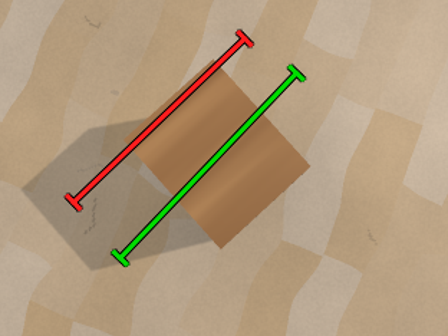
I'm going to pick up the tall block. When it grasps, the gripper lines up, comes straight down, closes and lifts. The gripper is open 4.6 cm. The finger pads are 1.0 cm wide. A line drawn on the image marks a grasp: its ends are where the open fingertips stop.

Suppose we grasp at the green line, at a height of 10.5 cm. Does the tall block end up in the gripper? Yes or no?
No
